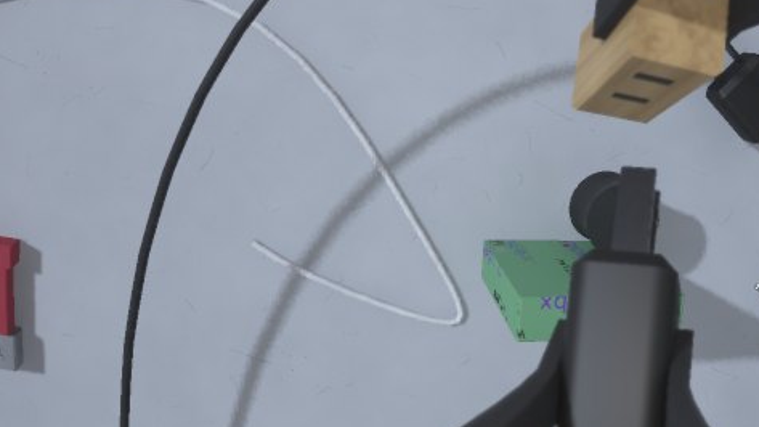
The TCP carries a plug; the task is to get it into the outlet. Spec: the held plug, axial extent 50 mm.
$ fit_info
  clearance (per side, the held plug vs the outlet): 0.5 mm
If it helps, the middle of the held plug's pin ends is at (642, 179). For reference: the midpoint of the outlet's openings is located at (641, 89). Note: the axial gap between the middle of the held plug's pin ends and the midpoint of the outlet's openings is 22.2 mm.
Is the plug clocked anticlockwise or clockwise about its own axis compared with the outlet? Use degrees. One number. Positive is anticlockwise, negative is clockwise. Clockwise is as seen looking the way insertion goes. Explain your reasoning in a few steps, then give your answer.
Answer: Across its tip, its midline runs from (625, 177) to (659, 180)
Matched to the outlet, that would run from (626, 175) to (657, 182)
So it's rolled about 27° anticlockwise
Answer: 27
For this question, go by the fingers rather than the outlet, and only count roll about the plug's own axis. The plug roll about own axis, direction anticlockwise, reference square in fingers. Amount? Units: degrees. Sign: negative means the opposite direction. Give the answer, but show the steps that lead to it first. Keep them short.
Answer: Across its tip, its midline runs from (625, 177) to (659, 180)
Square in the fingers, that would run from (625, 177) to (659, 180)
So it's rolled about 0°
Answer: 0
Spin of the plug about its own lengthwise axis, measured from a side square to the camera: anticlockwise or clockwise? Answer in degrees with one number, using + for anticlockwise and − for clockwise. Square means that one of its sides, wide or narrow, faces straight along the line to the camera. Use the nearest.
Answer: 6
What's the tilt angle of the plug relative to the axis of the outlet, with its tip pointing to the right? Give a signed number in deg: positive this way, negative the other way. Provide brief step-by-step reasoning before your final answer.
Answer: Tip at (642, 179)
30 mm back along its center line: (625, 341)
If it were straight, that would be at (629, 342)
The difference has a component of 4.5 px to the left
At about 5.61 px/mm, that's 4.5 / 5.61 = 0.8 mm
Its rear end leans asin(0.8 / 30) = 2° that way, so its tip points to the right
Answer: 2
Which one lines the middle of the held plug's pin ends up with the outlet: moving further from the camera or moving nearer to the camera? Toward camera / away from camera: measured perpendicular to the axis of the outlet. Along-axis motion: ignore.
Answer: further
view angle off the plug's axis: 72°
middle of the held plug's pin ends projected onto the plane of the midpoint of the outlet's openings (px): (652, 68)
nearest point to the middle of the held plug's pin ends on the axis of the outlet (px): (631, 192)
